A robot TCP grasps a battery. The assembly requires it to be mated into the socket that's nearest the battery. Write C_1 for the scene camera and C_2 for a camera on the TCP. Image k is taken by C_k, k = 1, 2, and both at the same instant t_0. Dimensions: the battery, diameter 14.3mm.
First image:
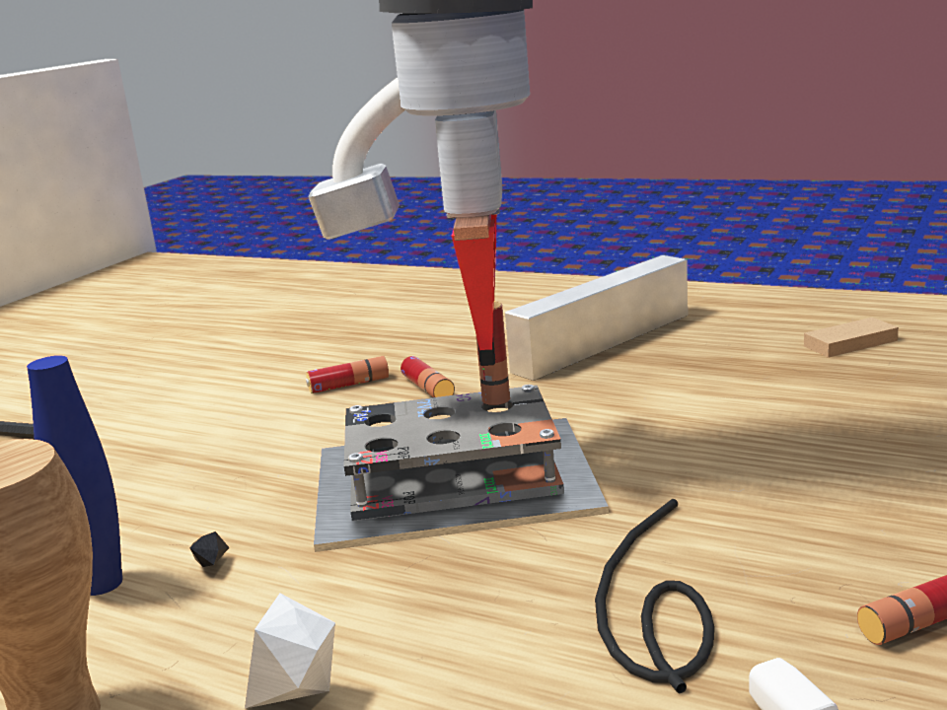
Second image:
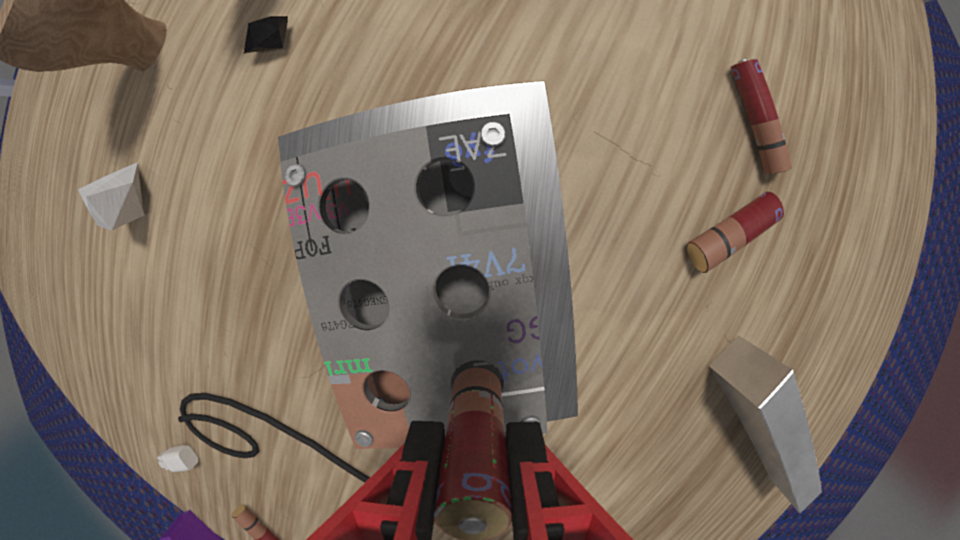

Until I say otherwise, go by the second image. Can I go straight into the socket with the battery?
Yes. It's lined up and straight, so guide it straight in.
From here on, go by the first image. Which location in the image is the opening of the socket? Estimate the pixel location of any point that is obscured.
(497, 405)
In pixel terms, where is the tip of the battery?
(496, 400)
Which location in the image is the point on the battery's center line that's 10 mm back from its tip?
(494, 381)
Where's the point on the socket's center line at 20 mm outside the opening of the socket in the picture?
(494, 368)
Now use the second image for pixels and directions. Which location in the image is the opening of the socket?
(477, 383)
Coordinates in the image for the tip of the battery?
(476, 387)
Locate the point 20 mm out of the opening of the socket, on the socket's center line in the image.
(476, 422)
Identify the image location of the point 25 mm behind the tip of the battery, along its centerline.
(475, 440)
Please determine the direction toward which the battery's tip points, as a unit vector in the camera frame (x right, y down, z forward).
[0.00, -0.22, 0.98]
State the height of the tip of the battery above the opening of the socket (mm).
3
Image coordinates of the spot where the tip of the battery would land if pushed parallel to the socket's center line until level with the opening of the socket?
(477, 382)
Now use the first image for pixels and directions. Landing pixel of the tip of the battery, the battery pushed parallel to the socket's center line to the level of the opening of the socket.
(496, 405)
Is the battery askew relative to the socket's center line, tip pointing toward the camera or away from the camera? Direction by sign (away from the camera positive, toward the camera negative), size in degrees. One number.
0
